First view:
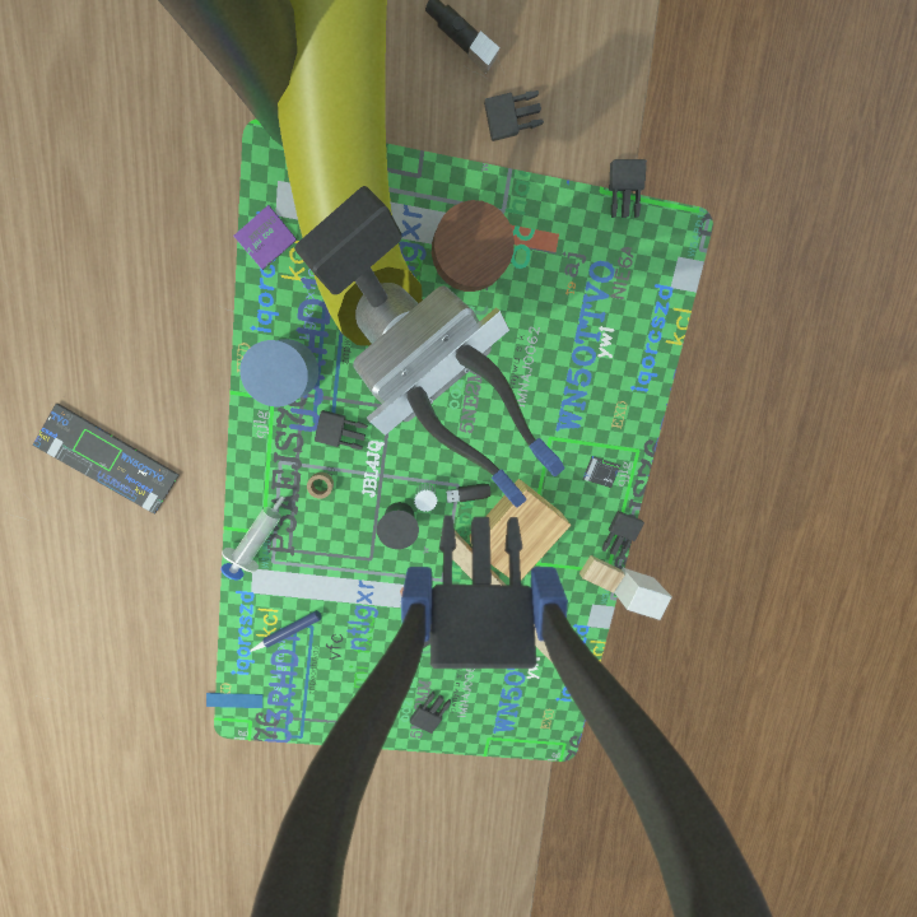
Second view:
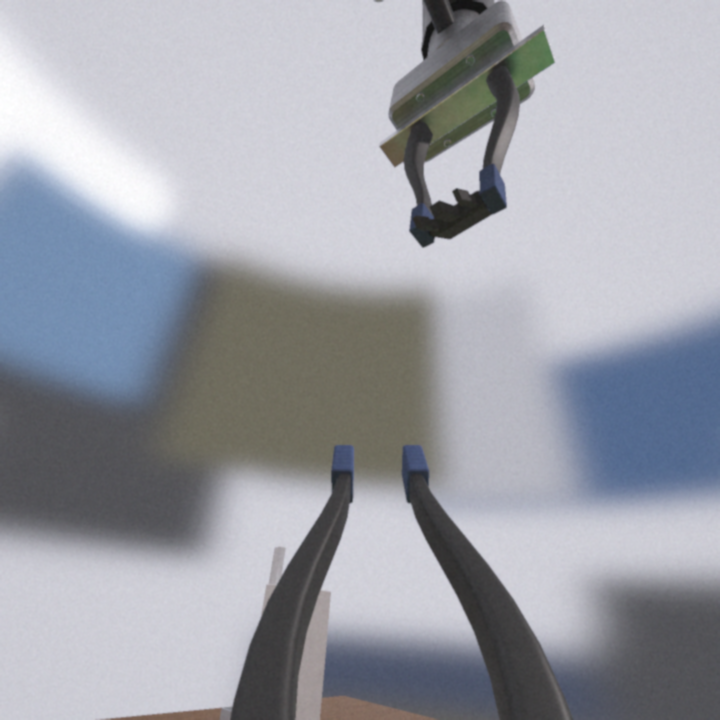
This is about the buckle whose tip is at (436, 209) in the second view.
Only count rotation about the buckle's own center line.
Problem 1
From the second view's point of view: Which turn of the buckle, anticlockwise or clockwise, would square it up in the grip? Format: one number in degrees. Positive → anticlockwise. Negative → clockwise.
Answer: -6
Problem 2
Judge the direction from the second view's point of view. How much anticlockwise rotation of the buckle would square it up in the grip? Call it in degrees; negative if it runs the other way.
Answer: -6
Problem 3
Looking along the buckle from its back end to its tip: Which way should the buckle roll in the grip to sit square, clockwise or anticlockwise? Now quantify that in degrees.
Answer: 6° anticlockwise
